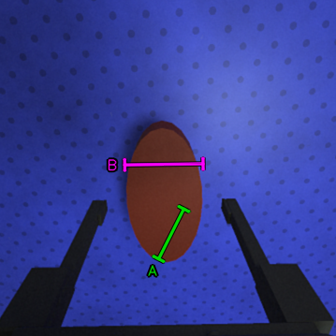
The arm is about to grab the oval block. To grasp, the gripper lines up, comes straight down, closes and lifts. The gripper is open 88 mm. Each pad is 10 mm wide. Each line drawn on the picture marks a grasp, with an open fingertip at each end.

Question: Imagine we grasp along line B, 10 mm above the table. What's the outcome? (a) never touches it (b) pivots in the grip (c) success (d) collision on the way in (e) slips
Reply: c
